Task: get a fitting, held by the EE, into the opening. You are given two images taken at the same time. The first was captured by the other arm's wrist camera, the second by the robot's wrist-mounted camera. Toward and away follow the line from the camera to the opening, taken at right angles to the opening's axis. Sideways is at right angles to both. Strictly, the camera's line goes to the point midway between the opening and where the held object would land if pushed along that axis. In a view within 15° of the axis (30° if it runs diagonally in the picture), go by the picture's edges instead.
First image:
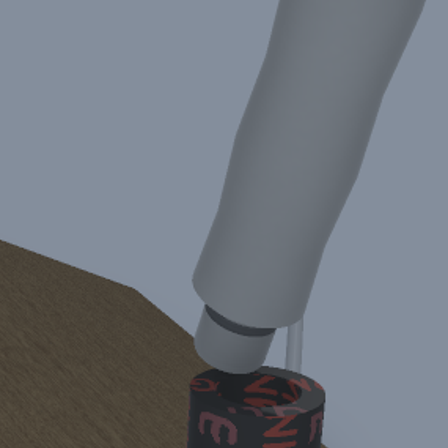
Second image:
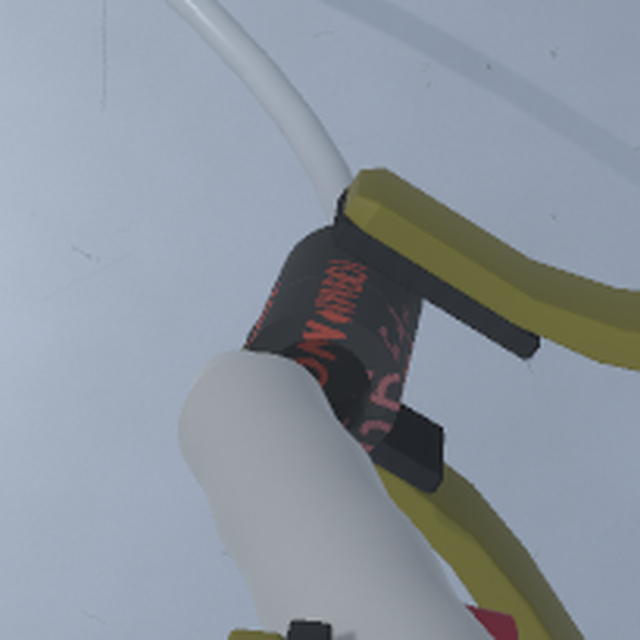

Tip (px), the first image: [228, 351]
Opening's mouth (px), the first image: [257, 389]
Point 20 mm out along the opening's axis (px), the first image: [272, 190]
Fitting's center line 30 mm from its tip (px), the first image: [320, 87]
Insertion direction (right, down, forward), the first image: [-0.07, 0.95, 0.29]
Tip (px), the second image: [236, 393]
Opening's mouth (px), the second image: [318, 389]
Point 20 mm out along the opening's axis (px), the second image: [282, 496]
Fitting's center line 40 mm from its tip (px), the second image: [354, 601]
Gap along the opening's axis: 1.8 mm
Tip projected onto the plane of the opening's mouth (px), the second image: [240, 385]
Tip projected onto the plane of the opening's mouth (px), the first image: [227, 367]
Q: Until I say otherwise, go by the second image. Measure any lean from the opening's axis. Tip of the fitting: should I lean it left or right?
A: Right.
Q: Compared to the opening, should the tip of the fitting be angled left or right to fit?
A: Right.
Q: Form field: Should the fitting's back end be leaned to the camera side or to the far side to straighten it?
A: The back end should be leaned 10.4° to the far side.
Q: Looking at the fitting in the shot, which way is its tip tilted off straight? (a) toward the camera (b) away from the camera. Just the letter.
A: b
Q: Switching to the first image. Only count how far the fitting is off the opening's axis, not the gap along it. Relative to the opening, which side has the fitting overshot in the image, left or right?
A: Left
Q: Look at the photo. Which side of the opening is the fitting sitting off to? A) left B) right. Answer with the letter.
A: A
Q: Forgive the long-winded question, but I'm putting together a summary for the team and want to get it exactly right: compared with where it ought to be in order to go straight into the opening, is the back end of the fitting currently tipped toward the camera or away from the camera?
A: Toward
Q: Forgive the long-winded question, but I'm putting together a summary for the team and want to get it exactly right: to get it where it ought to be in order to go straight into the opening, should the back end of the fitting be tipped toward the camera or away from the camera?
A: Away
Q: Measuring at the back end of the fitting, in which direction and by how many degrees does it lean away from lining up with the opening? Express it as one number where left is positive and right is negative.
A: -13.0°
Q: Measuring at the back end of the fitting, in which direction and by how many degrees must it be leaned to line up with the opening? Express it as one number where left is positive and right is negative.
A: +13.0°
